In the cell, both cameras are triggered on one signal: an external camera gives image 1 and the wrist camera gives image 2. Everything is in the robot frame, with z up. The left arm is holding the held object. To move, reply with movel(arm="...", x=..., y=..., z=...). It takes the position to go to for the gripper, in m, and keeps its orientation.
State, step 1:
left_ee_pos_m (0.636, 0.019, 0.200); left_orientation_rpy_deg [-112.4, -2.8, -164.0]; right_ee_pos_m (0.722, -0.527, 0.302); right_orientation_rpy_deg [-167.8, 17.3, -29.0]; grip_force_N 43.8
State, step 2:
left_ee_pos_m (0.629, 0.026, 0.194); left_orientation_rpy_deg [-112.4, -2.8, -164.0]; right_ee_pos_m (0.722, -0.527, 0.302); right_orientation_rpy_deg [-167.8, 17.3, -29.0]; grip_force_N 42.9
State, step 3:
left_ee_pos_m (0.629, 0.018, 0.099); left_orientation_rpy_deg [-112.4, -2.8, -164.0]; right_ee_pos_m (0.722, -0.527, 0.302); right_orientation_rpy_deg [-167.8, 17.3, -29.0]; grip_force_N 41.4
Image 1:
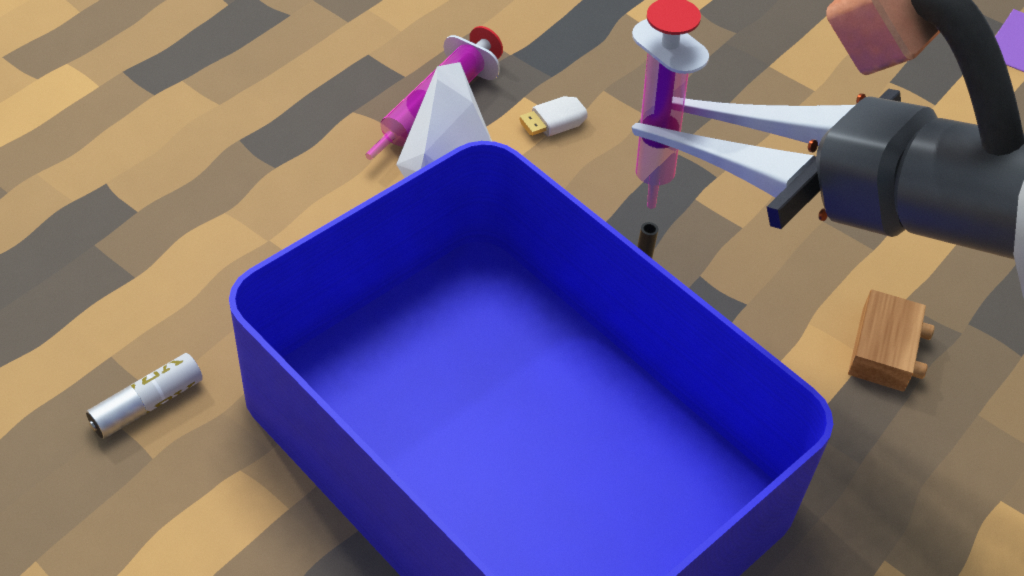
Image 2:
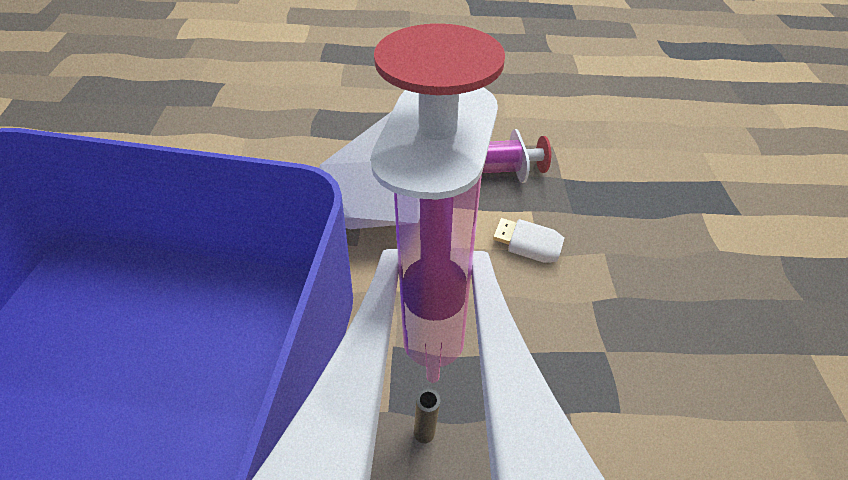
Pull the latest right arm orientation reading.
[-167.8, 17.3, -29.0]
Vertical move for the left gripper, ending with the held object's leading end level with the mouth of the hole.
movel(arm="left", x=0.629, y=0.018, z=0.085)
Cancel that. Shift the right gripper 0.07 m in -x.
movel(arm="right", x=0.652, y=-0.527, z=0.302)
